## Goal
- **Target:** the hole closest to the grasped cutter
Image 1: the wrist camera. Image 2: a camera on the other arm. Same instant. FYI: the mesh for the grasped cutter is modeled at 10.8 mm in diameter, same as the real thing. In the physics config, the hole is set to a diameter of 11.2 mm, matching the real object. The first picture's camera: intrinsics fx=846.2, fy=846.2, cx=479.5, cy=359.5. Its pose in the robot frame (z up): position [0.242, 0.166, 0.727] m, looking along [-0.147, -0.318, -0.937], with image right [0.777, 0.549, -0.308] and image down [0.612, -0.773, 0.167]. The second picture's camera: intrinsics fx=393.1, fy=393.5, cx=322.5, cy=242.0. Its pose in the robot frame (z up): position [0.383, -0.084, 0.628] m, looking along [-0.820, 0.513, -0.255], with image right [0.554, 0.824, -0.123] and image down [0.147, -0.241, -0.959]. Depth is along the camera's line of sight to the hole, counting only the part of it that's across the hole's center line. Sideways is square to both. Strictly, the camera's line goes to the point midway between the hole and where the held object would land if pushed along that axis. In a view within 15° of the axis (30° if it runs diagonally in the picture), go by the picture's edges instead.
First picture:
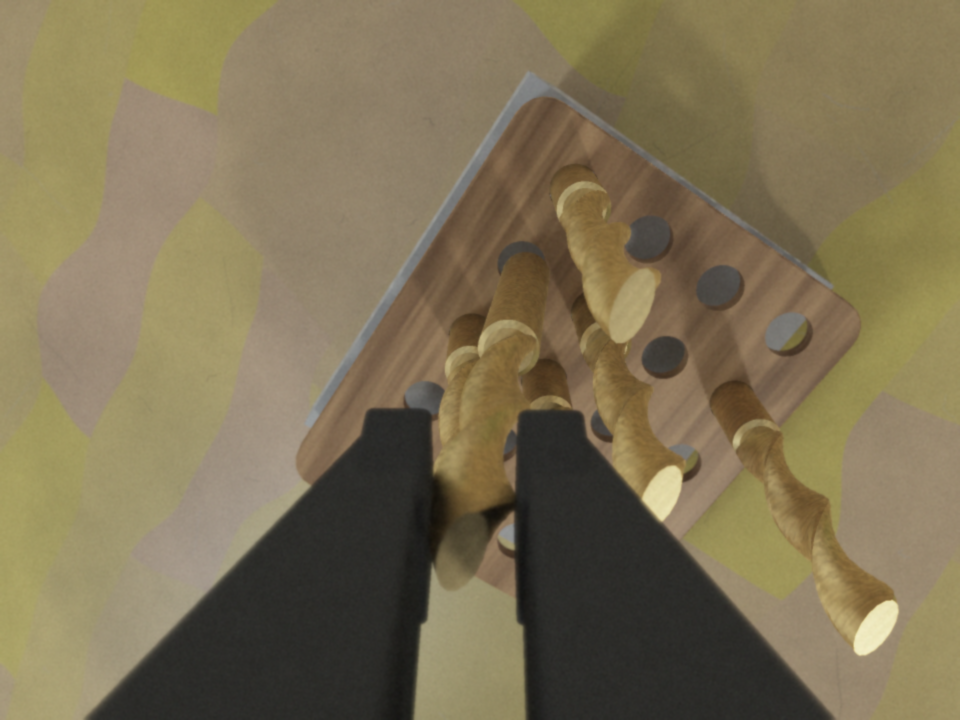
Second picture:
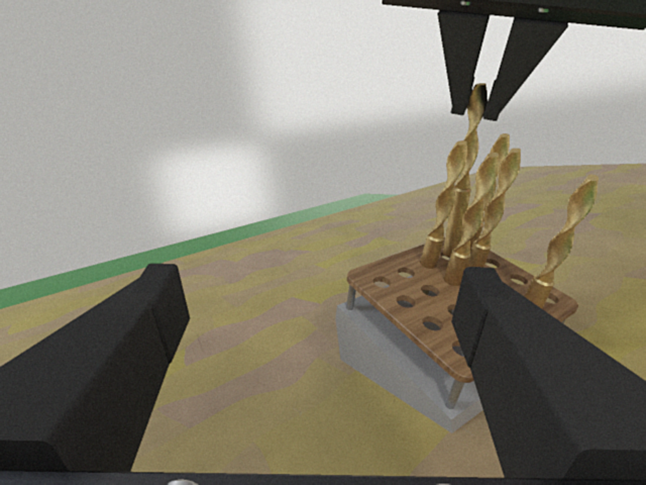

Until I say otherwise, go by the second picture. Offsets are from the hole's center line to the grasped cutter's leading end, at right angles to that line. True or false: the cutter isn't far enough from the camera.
True

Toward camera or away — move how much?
2 mm away from the camera.

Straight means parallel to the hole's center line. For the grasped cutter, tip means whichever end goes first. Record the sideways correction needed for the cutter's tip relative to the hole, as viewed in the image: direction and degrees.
Left, 6°

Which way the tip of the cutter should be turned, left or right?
It should be turned to the left.

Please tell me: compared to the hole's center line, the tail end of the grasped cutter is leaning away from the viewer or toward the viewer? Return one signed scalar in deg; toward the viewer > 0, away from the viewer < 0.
0

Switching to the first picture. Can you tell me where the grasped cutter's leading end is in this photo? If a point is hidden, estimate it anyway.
x=526, y=273

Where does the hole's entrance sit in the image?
x=521, y=264

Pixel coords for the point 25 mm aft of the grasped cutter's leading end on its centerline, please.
x=518, y=307

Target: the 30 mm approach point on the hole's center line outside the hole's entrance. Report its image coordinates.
x=526, y=305

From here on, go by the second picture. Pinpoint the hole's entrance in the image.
x=448, y=255

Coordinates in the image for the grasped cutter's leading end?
x=450, y=254

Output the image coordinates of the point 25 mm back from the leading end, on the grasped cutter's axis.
x=456, y=222

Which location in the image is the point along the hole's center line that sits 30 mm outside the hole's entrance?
x=460, y=218

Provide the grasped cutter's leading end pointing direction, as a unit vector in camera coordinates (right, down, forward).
[0.01, 0.87, 0.49]

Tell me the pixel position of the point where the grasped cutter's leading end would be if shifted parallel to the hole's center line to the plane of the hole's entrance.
x=449, y=257

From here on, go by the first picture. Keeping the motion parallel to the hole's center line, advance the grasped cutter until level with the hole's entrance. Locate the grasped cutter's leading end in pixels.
x=525, y=271
